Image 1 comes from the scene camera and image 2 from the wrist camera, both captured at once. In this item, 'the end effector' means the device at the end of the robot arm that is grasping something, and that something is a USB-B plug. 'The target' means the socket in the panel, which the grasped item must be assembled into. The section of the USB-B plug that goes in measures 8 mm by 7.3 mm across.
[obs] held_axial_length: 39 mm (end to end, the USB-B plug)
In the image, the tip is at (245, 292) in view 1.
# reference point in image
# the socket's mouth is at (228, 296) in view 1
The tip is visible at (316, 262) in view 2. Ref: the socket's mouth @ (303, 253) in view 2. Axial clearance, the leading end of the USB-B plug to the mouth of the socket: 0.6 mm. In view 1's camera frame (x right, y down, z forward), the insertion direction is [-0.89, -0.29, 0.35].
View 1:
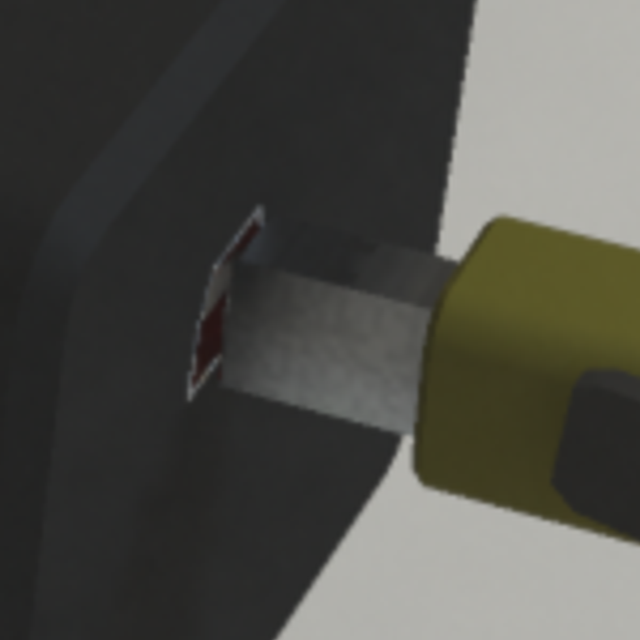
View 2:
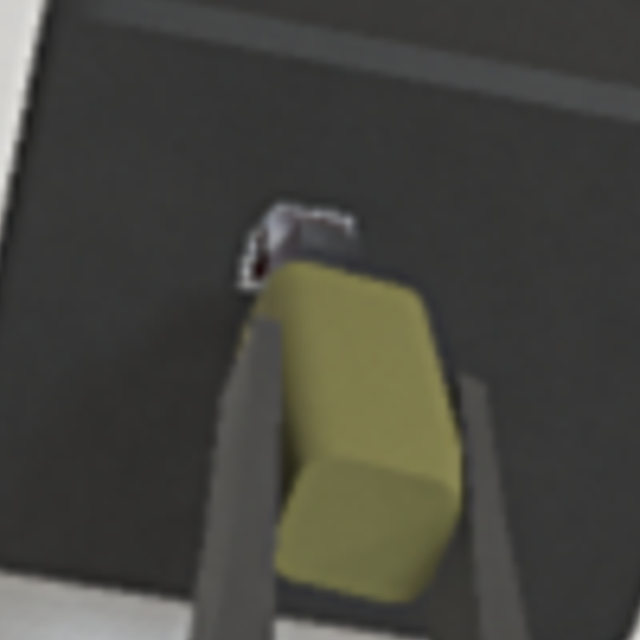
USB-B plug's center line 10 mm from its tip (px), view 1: (418, 337)
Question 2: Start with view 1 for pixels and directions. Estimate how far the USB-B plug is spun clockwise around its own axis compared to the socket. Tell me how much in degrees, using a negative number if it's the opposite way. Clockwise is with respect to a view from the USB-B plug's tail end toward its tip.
7.0
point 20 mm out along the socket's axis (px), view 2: (305, 392)
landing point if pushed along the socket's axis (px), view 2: (316, 258)
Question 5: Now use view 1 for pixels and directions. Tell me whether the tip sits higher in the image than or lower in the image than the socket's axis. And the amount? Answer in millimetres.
0.5 mm higher
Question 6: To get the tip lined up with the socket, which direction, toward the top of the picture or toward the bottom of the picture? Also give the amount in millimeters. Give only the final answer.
0.5 mm down
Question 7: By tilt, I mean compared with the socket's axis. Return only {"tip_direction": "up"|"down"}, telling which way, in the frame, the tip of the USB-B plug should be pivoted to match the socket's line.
{"tip_direction": "up"}
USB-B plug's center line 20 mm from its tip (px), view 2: (339, 388)
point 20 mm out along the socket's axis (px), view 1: (566, 423)
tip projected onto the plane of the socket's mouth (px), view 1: (236, 289)
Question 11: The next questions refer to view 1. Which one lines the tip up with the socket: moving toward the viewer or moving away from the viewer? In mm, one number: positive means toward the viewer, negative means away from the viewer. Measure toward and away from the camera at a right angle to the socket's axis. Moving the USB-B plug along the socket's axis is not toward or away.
1.1
